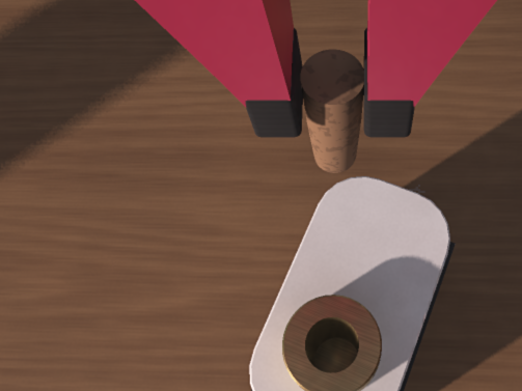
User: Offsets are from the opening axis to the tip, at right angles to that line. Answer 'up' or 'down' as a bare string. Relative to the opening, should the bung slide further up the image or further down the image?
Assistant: down

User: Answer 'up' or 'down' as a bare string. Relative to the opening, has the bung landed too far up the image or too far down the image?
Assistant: up

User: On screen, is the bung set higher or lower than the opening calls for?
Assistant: higher

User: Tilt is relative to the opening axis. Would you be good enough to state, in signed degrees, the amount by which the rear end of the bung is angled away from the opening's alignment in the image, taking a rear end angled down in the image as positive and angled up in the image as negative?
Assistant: -2°

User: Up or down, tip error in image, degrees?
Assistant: Down 2°
